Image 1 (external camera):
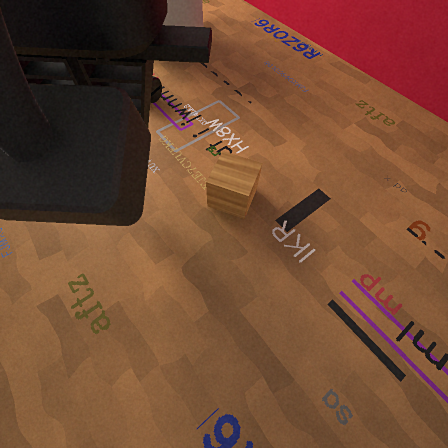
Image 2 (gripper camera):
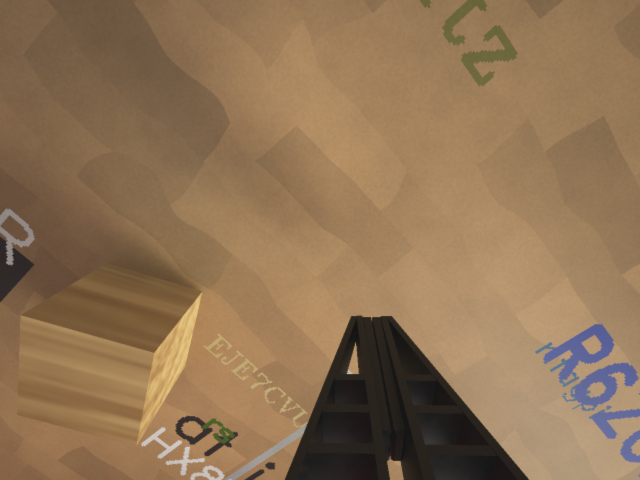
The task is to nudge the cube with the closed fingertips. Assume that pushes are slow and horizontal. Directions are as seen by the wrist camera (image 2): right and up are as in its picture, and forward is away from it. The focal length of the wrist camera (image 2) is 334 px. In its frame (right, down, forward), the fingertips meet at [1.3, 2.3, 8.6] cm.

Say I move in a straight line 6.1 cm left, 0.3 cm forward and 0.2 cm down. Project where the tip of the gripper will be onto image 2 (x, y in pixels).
[139, 331]

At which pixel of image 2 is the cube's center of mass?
[120, 346]

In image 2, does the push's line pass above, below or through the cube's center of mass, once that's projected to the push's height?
Above it

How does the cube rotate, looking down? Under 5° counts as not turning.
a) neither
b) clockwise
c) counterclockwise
c
